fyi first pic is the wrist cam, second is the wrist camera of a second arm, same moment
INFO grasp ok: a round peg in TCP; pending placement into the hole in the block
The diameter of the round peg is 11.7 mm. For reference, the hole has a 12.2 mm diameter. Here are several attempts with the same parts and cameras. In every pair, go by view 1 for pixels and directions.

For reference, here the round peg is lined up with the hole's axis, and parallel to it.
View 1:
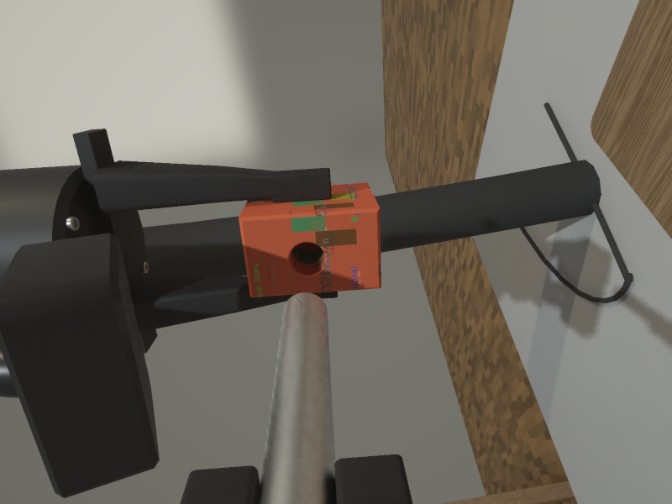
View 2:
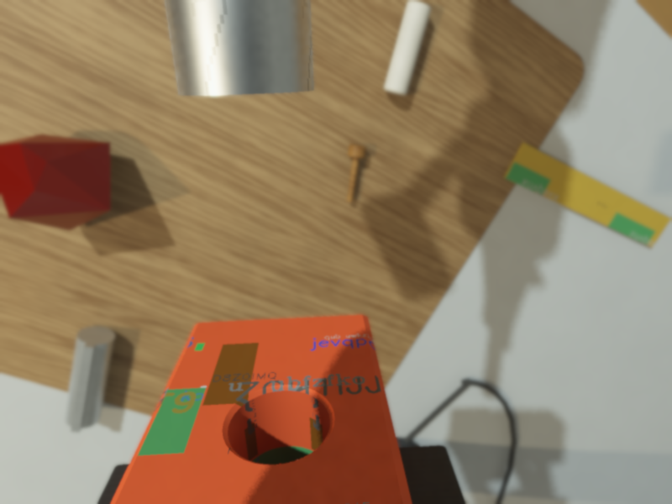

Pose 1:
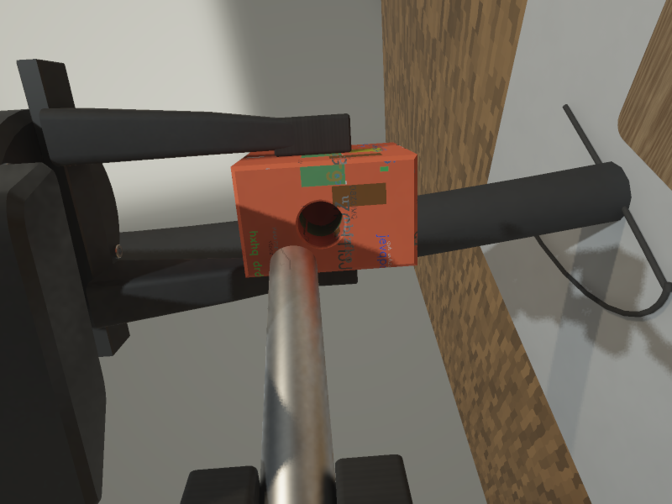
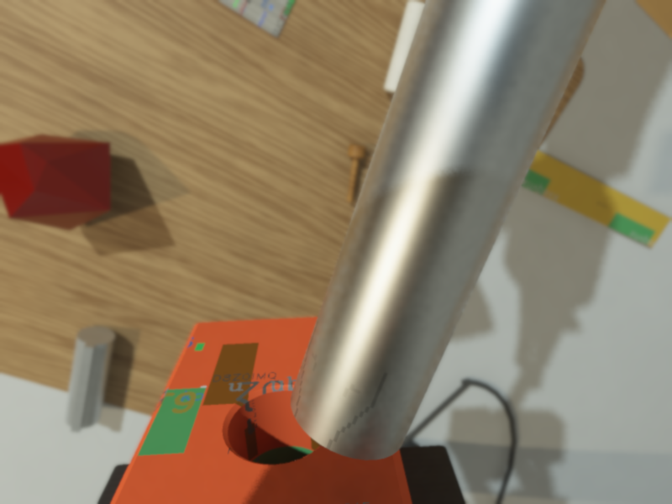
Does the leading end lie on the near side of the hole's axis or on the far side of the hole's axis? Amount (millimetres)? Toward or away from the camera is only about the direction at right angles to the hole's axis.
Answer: far side, 9 mm

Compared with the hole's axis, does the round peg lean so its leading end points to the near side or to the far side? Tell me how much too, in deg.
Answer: near side, 19°

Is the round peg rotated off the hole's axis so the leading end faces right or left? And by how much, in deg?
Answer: left, 4°

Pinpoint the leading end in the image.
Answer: (293, 264)

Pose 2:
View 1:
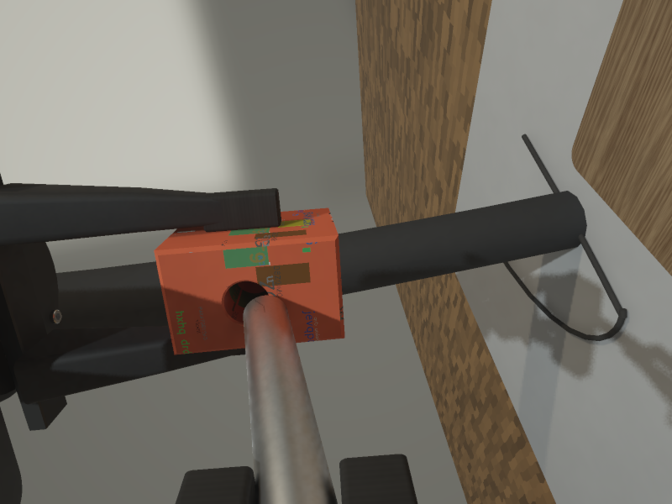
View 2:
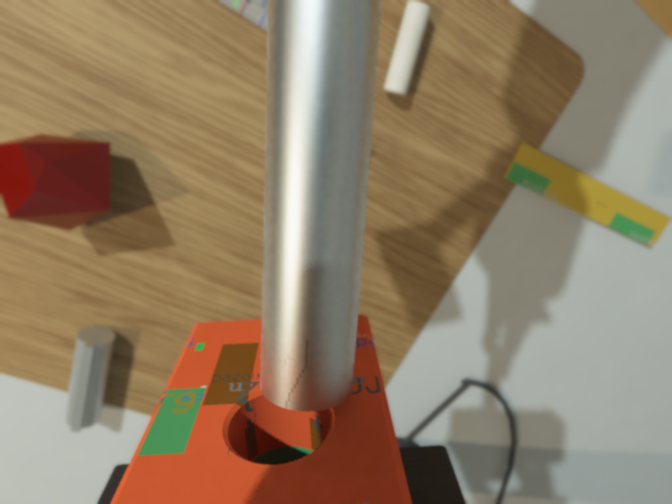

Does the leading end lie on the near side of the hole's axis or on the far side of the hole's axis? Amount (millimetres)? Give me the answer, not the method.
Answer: far side, 2 mm

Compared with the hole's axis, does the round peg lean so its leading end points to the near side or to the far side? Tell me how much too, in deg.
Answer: near side, 3°

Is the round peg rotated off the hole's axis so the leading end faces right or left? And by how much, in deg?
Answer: left, 9°

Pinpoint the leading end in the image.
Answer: (265, 315)

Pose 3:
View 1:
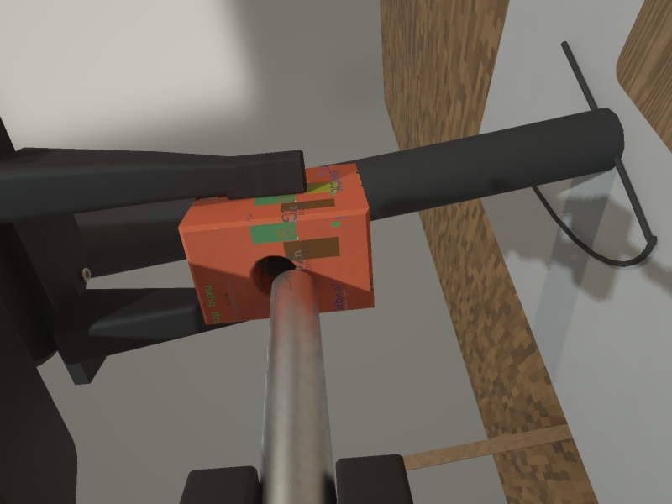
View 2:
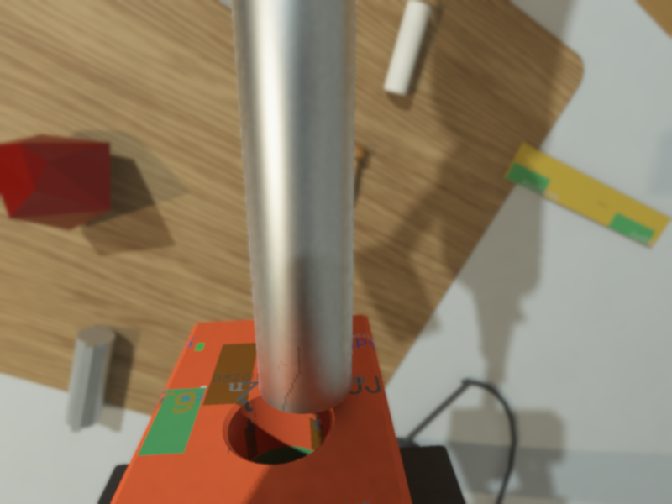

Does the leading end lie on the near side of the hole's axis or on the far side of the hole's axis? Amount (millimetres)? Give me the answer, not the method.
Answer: far side, 2 mm

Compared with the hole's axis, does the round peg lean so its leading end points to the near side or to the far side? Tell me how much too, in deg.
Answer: near side, 1°

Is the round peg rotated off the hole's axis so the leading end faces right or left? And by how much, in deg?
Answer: left, 2°

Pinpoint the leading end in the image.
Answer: (294, 289)
